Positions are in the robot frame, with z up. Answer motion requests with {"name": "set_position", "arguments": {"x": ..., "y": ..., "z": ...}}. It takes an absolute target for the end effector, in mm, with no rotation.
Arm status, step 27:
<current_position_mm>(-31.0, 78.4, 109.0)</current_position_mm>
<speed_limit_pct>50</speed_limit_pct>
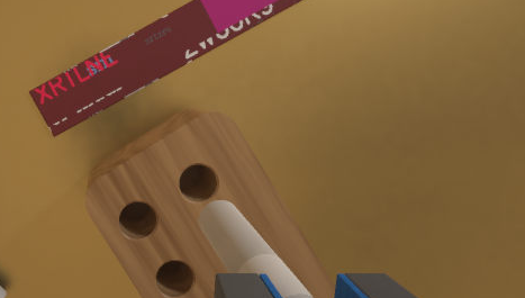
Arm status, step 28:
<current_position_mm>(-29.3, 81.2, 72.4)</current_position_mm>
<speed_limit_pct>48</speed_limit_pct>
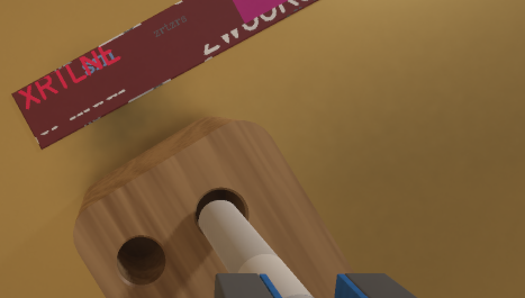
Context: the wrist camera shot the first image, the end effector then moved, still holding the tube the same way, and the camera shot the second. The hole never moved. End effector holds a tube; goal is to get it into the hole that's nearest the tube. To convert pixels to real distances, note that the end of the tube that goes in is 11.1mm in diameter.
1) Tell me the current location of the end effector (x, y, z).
(-29.3, 81.2, 72.4)
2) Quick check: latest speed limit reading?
48%
